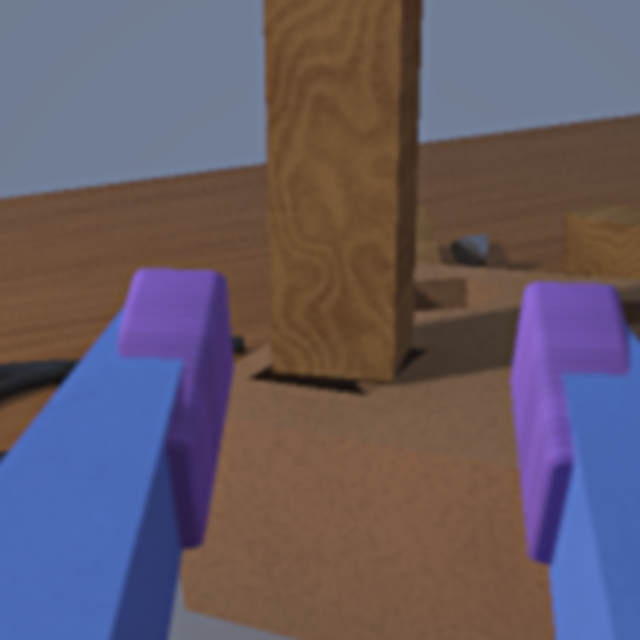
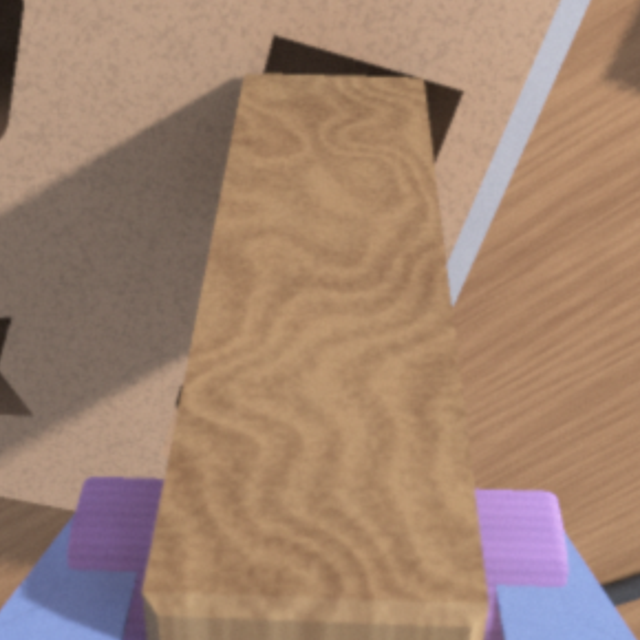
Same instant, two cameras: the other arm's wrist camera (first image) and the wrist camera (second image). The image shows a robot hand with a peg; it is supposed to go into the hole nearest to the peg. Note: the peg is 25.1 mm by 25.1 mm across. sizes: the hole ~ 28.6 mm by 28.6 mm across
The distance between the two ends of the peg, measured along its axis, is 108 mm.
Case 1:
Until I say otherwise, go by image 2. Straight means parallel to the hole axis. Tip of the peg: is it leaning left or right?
Right.
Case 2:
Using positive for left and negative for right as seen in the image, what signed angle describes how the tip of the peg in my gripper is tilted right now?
-4°
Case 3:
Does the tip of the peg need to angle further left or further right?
Further left
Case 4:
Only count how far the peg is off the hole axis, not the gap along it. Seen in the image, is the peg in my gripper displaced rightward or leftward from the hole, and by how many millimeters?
Leftward, 1.3 mm
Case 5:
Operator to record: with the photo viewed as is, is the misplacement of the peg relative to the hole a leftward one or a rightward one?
Leftward
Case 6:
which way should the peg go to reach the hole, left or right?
right
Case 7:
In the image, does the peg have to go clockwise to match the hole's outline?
Yes.
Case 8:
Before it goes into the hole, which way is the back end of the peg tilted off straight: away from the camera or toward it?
The back end is tilted 2° toward the camera.
